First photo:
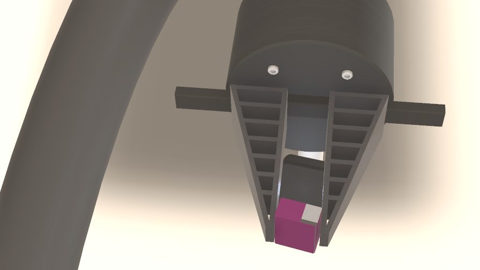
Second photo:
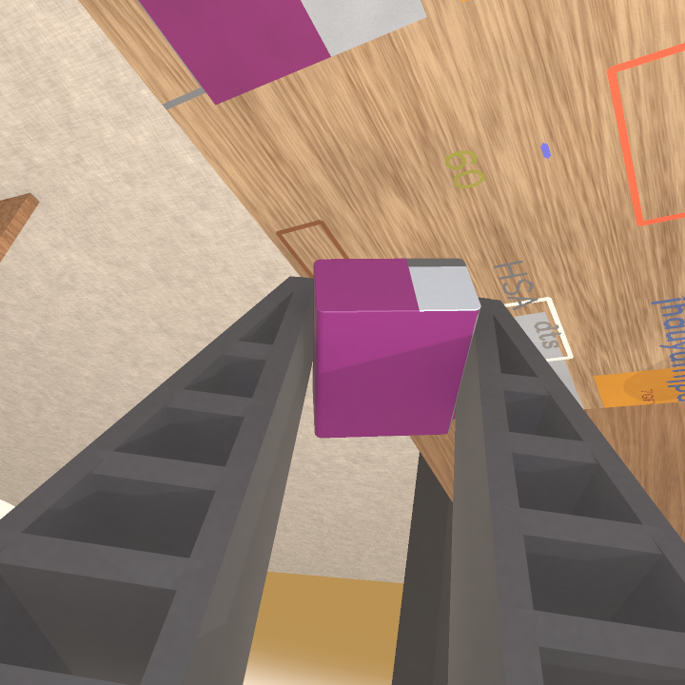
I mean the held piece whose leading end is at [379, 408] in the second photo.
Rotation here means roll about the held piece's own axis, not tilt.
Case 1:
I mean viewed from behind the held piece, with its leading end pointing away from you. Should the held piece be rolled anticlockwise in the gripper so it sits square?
no
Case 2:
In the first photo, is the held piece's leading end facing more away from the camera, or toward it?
toward
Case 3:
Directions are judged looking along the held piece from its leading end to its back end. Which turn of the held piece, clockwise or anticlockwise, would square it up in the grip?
anticlockwise
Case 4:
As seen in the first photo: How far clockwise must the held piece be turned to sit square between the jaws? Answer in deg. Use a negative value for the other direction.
-12
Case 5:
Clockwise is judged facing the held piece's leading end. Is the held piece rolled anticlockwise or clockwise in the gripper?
clockwise
